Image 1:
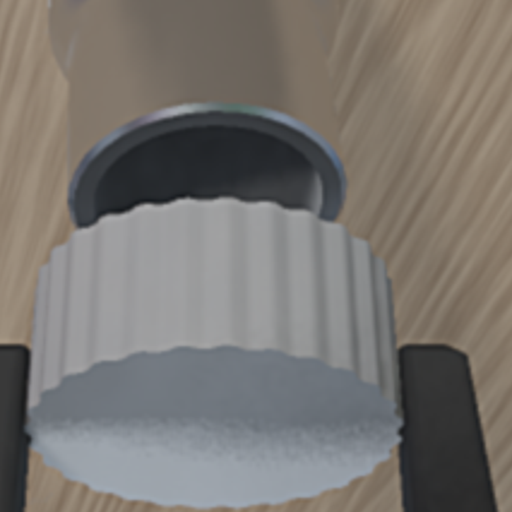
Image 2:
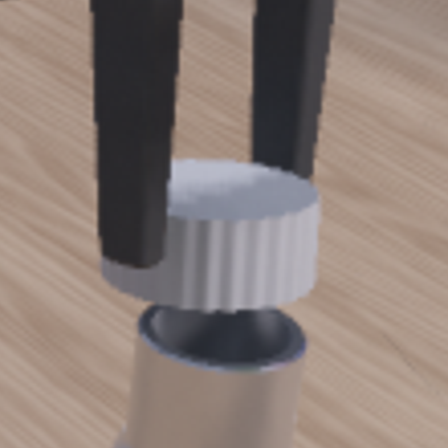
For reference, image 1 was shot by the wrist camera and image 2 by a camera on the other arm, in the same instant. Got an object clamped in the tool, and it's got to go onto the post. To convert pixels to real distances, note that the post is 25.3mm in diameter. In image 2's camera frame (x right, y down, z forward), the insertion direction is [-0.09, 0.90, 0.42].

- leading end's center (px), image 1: [213, 295]
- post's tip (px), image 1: [208, 203]
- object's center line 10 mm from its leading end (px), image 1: [213, 398]
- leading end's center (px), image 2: [207, 275]
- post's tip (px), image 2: [222, 329]
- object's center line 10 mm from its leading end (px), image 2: [210, 210]
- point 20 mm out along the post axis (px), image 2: [238, 206]
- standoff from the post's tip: 7.4 mm
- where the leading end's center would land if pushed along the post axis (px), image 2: [201, 320]
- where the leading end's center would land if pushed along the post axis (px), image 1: [208, 230]
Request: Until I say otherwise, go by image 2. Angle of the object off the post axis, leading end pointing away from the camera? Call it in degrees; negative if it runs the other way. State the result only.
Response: -7
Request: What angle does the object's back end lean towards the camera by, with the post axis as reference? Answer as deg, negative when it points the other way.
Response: -7
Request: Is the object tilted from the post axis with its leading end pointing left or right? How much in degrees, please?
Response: 4 deg right
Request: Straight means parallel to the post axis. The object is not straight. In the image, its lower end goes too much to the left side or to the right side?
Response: right
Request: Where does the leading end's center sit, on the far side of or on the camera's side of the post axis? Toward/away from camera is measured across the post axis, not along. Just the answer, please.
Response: far side
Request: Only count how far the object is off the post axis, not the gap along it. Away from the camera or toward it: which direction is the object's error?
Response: Away from the camera.
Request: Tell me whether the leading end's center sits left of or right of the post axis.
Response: left
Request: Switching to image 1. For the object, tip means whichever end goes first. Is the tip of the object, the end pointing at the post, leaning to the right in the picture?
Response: Yes
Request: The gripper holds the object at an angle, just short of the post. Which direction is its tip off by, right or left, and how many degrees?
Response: Right, 4 degrees
